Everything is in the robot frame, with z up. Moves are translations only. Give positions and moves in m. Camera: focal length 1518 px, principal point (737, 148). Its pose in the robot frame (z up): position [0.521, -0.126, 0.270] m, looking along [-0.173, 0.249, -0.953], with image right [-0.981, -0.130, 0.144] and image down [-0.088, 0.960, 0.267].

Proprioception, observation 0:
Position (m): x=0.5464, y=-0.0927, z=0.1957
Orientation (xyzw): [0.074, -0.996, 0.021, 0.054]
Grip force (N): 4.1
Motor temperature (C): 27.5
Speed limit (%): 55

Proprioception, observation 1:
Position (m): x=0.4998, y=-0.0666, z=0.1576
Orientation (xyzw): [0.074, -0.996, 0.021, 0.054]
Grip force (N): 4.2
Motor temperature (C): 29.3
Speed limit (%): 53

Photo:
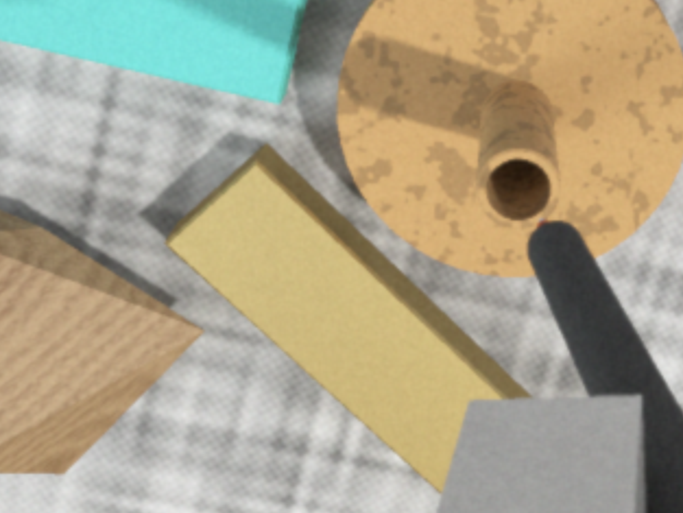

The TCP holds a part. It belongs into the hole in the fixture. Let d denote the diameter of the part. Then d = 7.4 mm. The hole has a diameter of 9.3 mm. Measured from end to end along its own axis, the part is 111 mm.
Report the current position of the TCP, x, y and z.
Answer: x=0.4998, y=-0.0666, z=0.1576
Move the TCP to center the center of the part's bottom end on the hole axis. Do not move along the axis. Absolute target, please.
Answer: x=0.5029, y=-0.0675, z=0.1576
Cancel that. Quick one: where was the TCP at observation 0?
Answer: x=0.5464, y=-0.0927, z=0.1957
